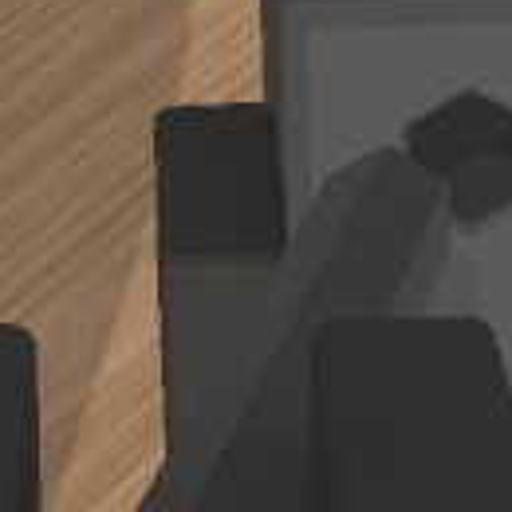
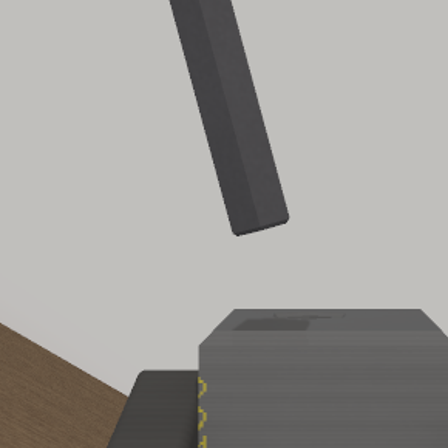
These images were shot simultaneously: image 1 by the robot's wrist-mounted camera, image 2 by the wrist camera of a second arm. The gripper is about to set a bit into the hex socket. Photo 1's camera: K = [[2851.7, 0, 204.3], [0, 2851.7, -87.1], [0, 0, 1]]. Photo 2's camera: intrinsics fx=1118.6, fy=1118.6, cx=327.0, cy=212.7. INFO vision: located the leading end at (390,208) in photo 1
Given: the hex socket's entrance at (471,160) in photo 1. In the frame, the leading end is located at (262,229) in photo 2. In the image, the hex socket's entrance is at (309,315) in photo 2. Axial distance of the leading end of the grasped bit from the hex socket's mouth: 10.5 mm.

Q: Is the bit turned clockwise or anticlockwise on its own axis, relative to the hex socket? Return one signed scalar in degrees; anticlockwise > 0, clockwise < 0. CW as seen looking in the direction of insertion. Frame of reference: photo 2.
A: +1.0
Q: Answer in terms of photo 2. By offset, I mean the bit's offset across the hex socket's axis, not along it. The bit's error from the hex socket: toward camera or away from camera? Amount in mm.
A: Away from camera, 1.1 mm.
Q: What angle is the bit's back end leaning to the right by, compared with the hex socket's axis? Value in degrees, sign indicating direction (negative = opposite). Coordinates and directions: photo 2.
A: -15.1
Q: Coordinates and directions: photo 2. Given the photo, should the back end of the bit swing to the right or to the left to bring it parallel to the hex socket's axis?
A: Right
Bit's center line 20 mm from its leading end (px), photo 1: (320,348)
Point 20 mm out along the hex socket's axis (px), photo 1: (509,276)
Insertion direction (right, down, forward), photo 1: [-0.02, -0.24, 0.97]
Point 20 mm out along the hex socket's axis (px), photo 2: (309,152)
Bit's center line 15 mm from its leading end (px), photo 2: (230,112)
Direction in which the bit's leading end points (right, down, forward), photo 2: [0.26, 0.97, 0.03]
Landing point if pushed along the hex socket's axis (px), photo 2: (262,314)
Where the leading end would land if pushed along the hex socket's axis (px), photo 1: (377,150)
